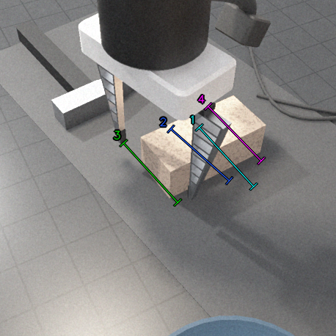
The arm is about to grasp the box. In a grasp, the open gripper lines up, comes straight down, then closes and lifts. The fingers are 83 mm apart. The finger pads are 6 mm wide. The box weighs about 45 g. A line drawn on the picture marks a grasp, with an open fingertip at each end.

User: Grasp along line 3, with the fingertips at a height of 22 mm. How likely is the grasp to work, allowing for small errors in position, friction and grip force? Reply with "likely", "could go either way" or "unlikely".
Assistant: unlikely
